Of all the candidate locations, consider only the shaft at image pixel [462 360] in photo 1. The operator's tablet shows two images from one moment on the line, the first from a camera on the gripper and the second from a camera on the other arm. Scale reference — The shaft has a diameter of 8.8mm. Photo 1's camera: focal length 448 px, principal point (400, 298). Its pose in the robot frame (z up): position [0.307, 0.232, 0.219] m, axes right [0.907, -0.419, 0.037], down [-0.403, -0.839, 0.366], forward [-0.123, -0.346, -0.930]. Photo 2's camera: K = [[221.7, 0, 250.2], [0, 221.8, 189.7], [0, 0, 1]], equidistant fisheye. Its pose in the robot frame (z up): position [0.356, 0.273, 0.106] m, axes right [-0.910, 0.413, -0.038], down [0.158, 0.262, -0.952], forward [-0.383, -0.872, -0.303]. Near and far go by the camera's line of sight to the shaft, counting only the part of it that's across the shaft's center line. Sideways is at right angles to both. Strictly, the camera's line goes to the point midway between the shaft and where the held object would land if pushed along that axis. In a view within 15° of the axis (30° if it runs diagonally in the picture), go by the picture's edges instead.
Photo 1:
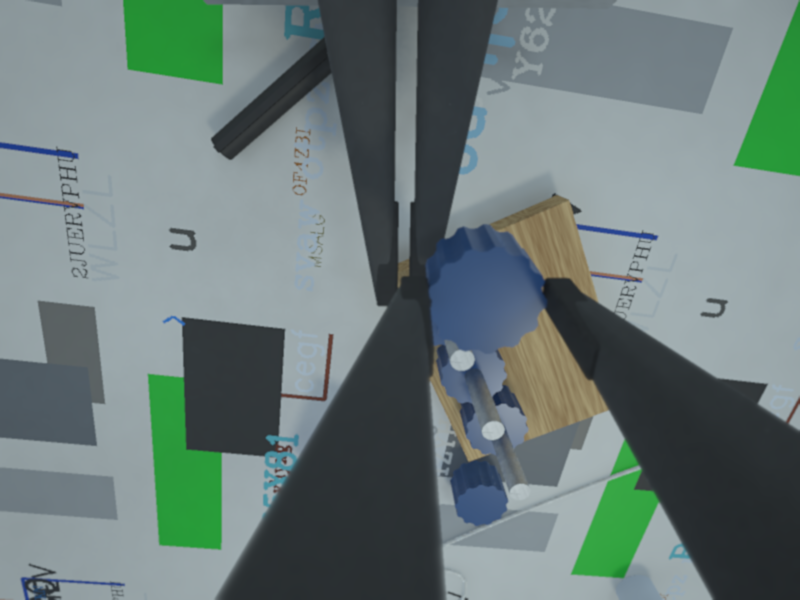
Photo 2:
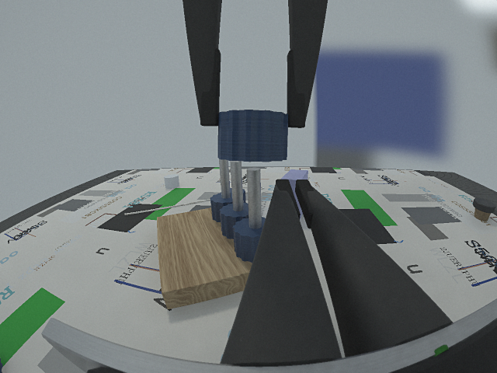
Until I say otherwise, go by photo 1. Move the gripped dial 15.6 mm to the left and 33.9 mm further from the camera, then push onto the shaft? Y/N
No. Tilt the gripped dial's back end 4.6° to the right and 2.4° nearer to the camera, pivoting on its leading end. Then make that move, and slide it straight on.
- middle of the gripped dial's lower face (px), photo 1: (476, 274)
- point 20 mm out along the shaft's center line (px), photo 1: (472, 390)
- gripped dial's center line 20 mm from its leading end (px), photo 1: (486, 302)
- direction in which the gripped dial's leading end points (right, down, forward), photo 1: [0.02, -0.43, 0.90]
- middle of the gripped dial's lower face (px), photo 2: (252, 158)
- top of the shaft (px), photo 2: (253, 169)
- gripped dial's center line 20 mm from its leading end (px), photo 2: (253, 114)
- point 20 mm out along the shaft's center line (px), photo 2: (252, 137)
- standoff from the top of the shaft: 13.2 mm
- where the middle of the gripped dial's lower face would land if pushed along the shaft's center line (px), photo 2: (253, 185)
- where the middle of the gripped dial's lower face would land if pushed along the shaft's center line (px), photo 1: (468, 261)
